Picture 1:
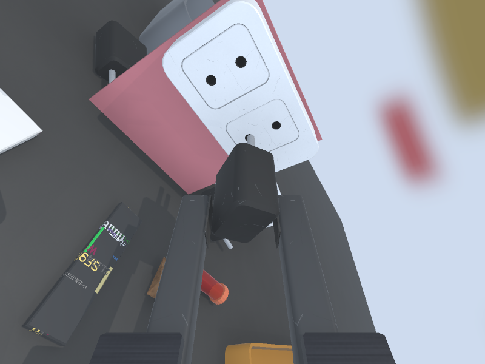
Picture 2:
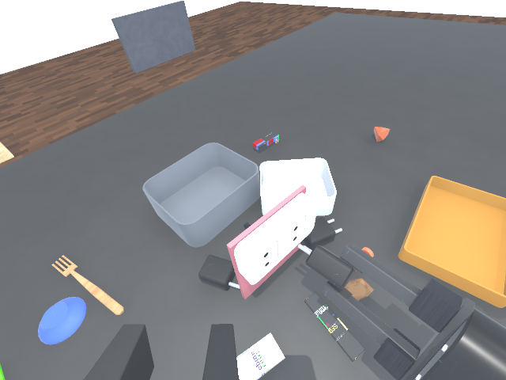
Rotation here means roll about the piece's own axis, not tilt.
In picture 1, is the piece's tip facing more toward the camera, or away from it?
Away
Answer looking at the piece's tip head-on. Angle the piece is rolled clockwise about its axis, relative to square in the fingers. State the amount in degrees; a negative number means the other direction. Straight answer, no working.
-27
